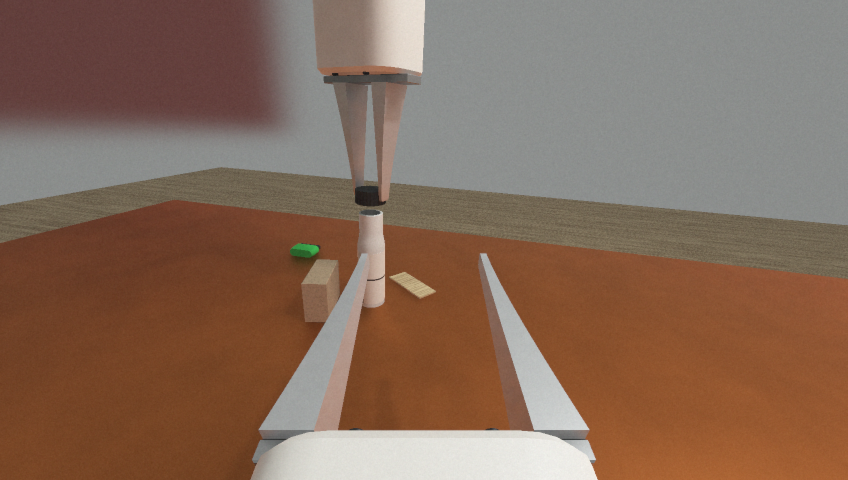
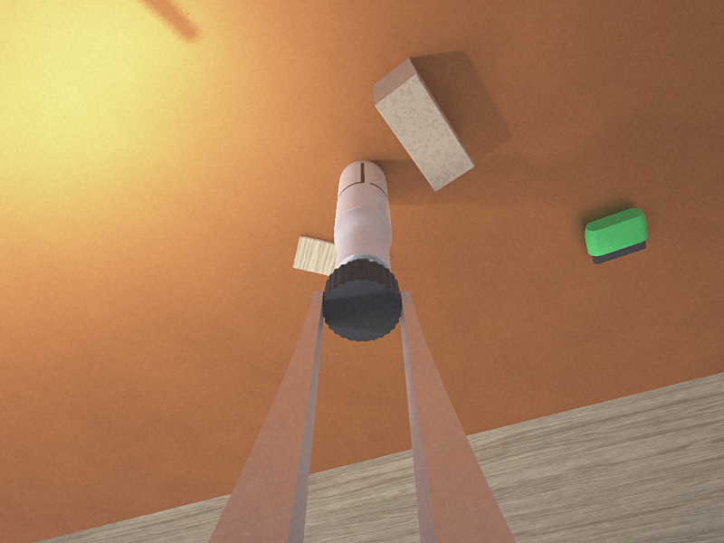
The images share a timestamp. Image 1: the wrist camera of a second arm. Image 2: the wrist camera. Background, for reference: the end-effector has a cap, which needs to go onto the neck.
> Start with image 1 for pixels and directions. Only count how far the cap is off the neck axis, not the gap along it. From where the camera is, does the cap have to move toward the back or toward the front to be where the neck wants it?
back
